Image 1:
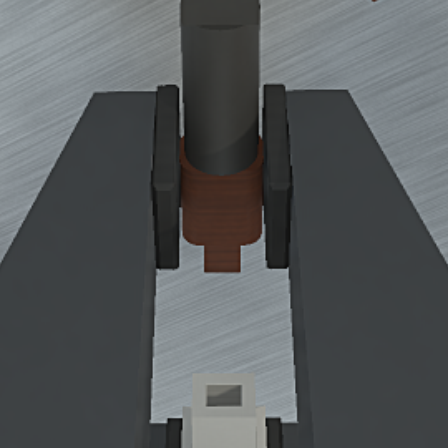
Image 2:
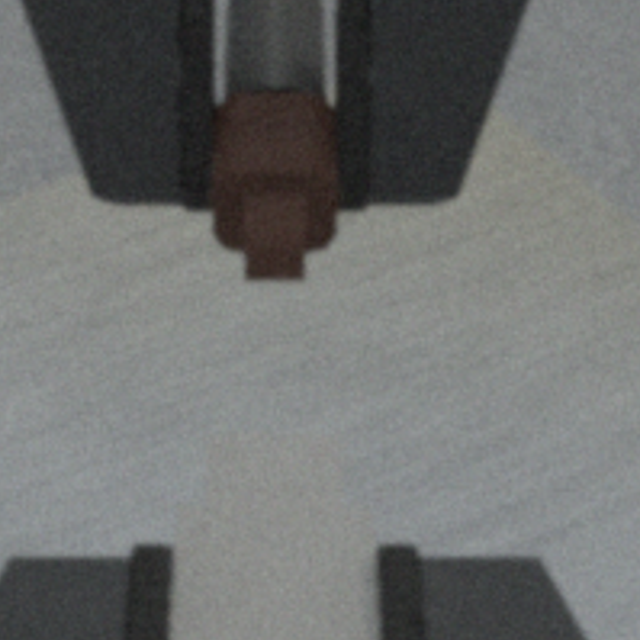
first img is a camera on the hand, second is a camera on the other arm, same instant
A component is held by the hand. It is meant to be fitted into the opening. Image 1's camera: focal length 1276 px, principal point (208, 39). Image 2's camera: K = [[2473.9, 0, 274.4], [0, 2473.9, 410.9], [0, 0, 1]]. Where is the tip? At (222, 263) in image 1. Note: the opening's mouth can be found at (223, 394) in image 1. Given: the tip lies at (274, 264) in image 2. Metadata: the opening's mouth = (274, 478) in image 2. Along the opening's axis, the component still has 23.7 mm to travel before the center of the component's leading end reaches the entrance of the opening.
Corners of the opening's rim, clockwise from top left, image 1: (206, 384), (241, 384), (241, 405), (206, 405)
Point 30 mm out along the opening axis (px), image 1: (222, 224)
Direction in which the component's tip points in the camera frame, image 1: [0.01, 0.79, 0.61]
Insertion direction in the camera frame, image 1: [0.01, 0.80, 0.60]
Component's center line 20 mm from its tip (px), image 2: (275, 115)
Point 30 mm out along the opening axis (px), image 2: (274, 212)
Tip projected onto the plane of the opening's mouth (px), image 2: (274, 480)
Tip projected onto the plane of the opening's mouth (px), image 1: (223, 394)
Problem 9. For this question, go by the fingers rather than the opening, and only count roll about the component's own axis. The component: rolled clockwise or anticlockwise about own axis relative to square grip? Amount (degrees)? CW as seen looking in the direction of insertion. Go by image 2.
0.0 deg
